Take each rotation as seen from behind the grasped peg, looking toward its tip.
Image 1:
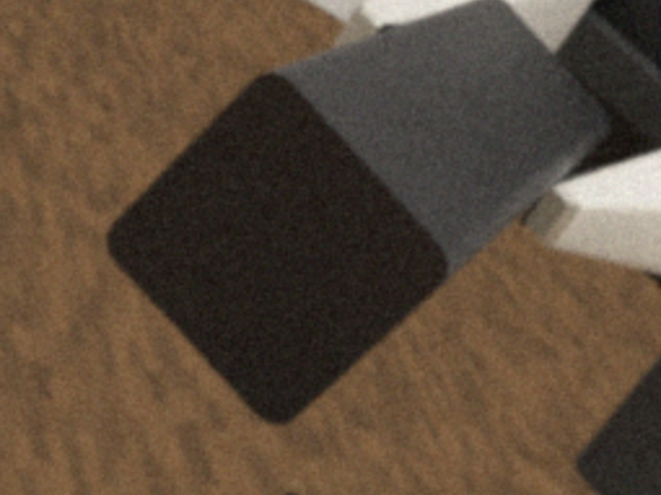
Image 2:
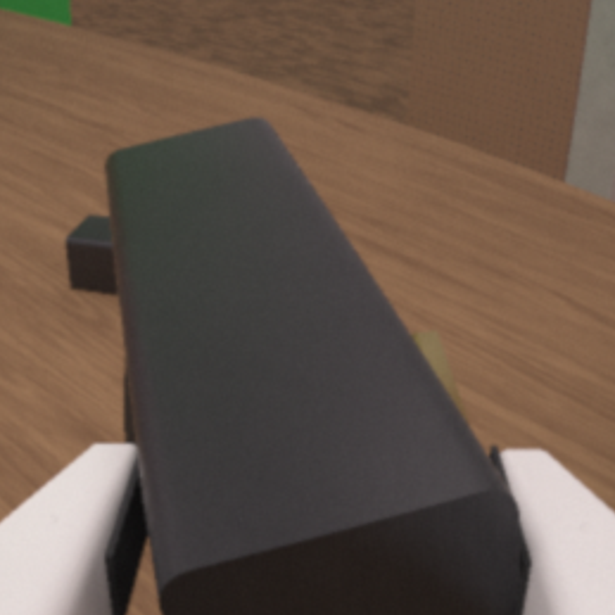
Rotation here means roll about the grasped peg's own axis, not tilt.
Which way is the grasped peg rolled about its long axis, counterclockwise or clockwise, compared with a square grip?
Counterclockwise
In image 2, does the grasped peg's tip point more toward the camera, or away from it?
Away
